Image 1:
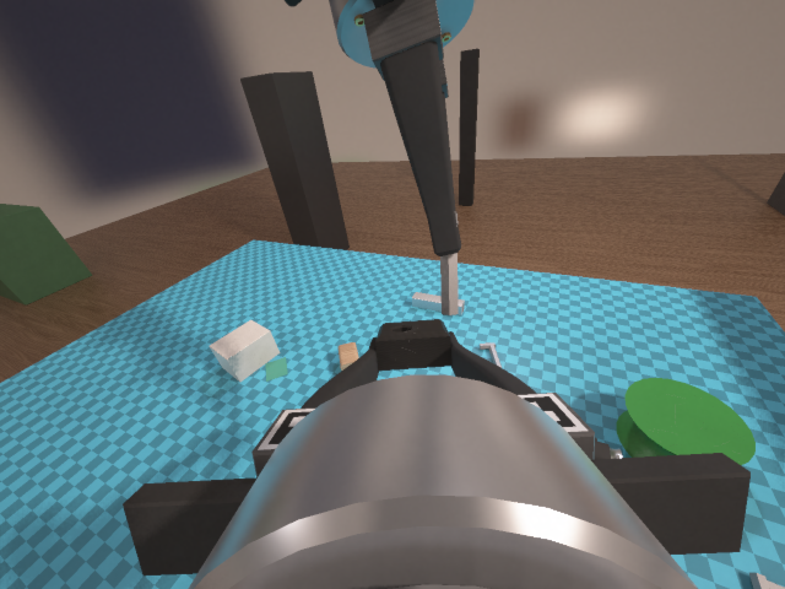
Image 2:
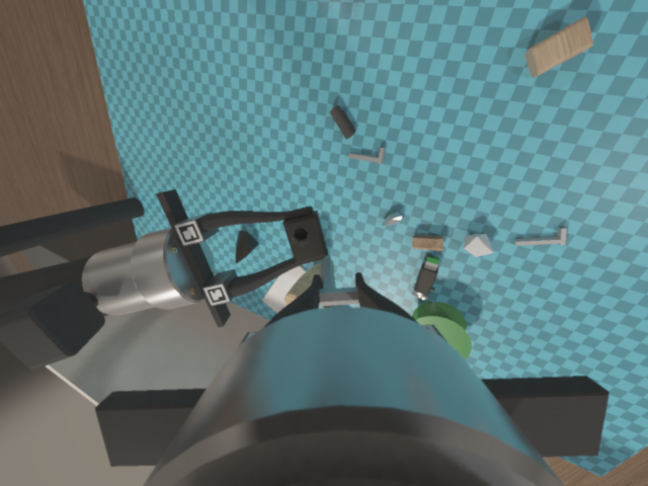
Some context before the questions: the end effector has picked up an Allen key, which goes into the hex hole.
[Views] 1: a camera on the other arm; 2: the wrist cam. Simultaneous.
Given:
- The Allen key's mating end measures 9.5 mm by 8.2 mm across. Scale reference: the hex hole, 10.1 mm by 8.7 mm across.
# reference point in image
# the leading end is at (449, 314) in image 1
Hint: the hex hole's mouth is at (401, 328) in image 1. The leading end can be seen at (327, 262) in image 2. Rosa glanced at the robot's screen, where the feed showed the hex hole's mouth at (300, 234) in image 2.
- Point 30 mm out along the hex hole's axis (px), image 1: (395, 265)
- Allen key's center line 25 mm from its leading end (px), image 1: (449, 265)
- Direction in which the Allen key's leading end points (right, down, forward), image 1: [0.05, 0.98, 0.18]
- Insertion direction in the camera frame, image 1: [0.09, 0.98, 0.17]
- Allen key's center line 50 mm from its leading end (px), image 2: (328, 299)
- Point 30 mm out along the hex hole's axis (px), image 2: (297, 248)
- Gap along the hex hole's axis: 2.1 mm
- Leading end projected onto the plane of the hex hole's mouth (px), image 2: (327, 261)
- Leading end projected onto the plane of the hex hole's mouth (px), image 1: (450, 318)
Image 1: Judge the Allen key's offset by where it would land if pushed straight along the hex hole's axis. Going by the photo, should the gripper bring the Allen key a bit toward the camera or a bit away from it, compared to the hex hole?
A bit toward the camera, 14.4 mm.
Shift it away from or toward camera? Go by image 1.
Toward
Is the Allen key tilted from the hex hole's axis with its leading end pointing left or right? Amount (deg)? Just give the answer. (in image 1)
Left, 2°
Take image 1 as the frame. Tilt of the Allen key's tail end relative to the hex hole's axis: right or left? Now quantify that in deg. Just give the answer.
Right, 2°
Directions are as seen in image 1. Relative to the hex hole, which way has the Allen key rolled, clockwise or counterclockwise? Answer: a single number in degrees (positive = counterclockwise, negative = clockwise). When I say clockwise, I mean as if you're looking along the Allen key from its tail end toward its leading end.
-11
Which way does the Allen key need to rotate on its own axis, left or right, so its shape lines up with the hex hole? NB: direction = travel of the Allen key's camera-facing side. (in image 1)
Right
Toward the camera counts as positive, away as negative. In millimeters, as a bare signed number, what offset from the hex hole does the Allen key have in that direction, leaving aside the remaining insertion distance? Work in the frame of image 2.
-18.9
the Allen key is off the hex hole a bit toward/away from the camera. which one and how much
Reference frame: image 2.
away, 18.9 mm
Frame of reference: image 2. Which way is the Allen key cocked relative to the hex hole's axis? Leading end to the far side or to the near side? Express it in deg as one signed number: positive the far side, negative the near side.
-2
